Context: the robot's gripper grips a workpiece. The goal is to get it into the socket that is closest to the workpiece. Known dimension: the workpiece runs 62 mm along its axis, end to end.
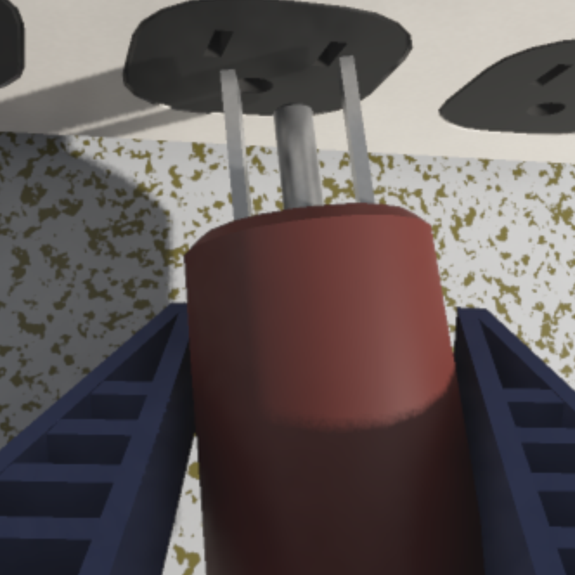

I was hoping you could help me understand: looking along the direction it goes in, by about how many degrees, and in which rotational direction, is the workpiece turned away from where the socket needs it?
18° counterclockwise
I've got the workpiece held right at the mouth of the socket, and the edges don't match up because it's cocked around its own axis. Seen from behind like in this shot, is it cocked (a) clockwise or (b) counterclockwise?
b
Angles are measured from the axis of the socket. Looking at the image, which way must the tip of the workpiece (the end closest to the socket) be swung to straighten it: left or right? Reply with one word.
right
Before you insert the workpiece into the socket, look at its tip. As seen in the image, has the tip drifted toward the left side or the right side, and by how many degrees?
The left side, 4 degrees
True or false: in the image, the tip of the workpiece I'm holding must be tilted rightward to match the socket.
True
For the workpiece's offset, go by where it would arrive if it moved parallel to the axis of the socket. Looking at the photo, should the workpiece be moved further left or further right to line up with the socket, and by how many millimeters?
Further left, 3.0 mm
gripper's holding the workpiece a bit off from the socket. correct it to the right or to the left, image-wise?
to the left
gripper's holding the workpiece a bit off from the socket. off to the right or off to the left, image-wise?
to the right
